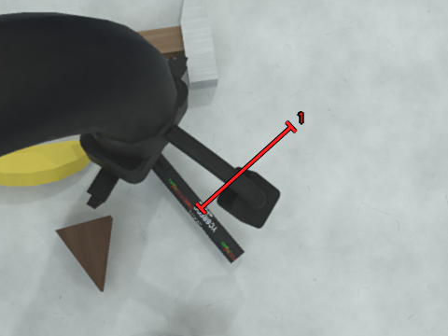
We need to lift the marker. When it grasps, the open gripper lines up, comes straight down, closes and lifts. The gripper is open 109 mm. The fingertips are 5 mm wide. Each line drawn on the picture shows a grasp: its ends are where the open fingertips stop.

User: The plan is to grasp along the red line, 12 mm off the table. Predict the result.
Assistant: A finger hits the marker on the way in.
